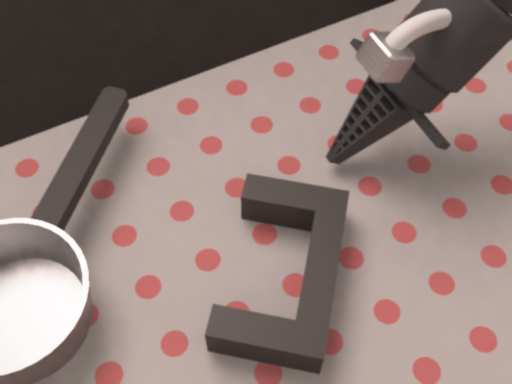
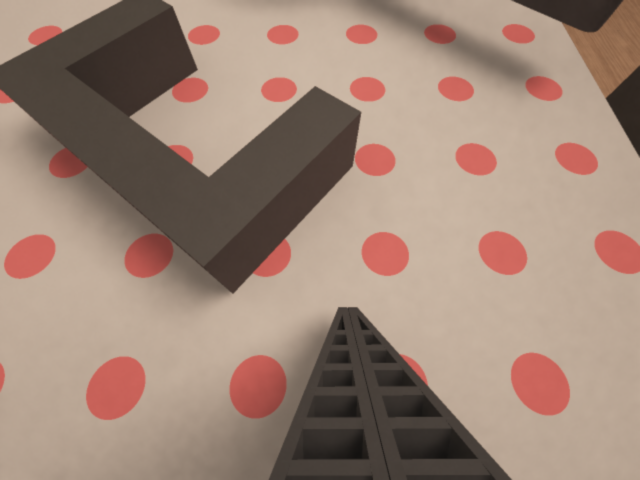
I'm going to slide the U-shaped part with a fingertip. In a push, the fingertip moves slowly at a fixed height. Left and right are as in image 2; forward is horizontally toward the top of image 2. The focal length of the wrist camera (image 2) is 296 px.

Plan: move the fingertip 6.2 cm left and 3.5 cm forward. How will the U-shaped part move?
It slides, and turns clockwise by about 10° (seen from above).

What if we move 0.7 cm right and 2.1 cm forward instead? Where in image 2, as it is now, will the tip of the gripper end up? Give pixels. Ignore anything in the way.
(362, 268)

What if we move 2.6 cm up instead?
(355, 310)

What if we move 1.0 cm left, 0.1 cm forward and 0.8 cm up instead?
(318, 319)
